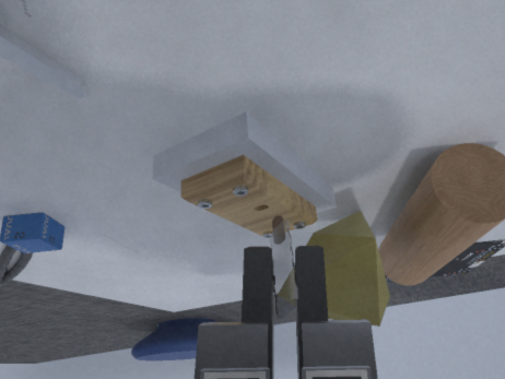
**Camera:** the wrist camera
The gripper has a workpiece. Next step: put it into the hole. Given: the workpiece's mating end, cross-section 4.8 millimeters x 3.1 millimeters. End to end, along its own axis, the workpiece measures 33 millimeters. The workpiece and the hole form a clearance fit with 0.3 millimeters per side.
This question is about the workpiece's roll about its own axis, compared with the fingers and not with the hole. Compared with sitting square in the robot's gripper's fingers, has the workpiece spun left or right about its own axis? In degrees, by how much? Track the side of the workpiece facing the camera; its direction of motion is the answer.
Can't tell exactly from this view: somewhere between 11° right and 47° right. I'd look again from closer, or from another side.

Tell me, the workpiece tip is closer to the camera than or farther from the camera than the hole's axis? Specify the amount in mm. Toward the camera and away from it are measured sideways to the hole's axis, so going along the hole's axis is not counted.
4.7 mm closer

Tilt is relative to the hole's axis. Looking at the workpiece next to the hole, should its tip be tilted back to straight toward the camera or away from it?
Its tip should be tilted back toward the camera.

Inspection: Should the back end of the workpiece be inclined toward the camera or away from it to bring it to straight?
The back end should be inclined 18° away from the camera.

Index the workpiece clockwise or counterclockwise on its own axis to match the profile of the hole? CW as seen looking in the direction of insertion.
Clockwise

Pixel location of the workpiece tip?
(277, 219)

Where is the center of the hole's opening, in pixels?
(261, 207)

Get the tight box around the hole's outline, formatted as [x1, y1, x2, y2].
[254, 204, 268, 210]

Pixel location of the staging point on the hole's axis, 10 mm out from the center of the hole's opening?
(263, 234)

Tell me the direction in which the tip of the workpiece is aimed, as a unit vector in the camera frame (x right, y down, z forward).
[-0.10, -0.77, 0.63]

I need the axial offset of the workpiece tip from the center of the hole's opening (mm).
7.0

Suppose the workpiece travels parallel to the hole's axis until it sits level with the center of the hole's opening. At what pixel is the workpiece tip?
(275, 201)
